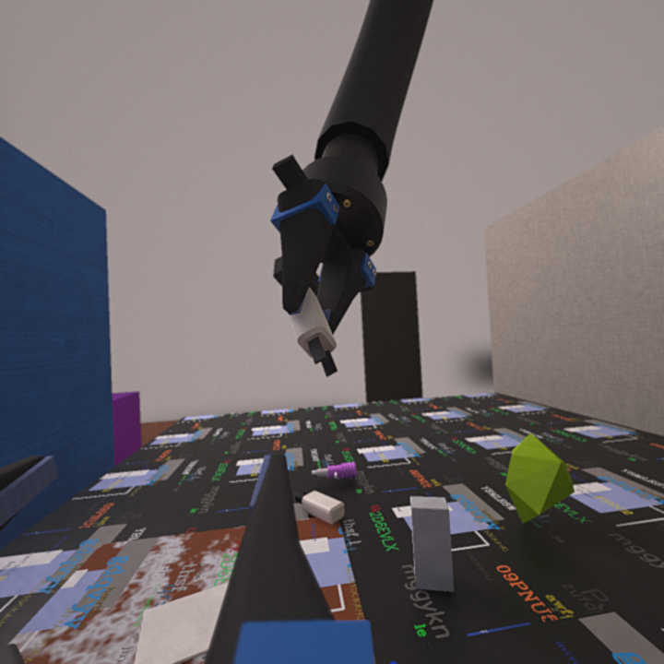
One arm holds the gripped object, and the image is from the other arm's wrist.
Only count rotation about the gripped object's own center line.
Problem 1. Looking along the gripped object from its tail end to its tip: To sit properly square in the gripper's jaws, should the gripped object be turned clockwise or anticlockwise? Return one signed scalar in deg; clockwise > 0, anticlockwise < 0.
4
